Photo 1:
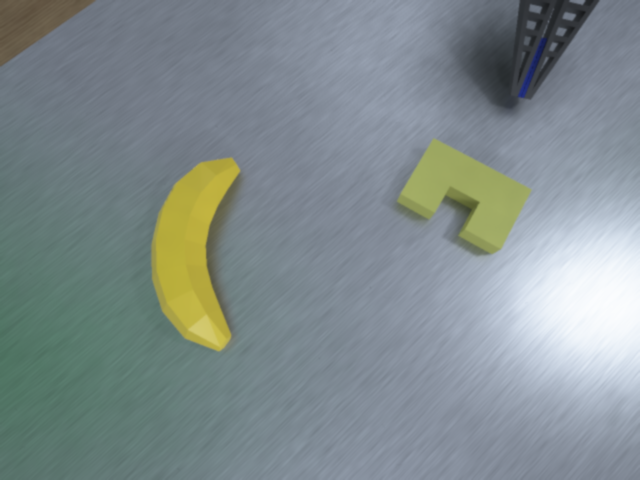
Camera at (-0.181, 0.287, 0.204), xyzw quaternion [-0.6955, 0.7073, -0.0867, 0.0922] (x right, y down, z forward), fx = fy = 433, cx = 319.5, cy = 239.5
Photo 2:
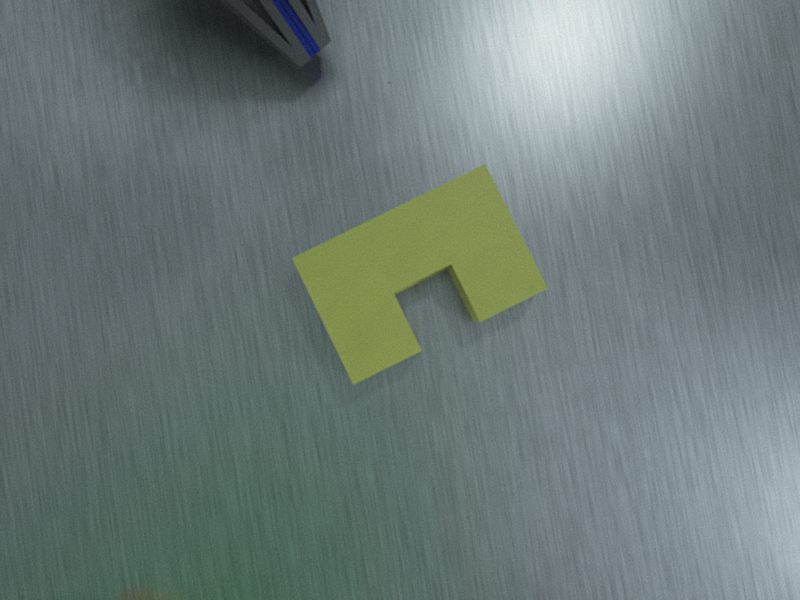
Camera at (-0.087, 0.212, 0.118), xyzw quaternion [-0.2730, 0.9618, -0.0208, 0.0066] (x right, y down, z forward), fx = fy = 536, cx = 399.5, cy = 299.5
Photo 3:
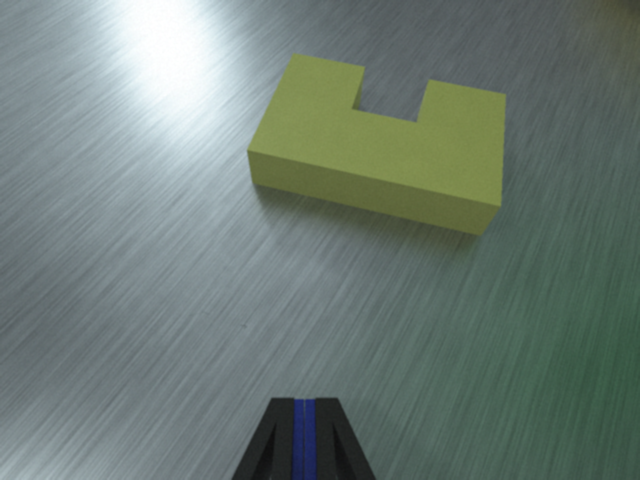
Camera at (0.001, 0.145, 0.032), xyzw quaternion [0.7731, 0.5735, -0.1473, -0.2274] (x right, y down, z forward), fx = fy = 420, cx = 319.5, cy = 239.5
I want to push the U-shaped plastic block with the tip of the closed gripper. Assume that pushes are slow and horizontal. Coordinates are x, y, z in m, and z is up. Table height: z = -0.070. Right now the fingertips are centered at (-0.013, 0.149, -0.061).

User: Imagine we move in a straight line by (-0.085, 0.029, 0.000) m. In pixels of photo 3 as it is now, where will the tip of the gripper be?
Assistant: (317, 113)

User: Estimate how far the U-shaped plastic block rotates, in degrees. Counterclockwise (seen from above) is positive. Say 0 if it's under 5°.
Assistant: -35

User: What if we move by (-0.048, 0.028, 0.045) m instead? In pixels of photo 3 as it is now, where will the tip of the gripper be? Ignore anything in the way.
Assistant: (379, 61)

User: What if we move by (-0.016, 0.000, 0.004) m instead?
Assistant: (284, 337)
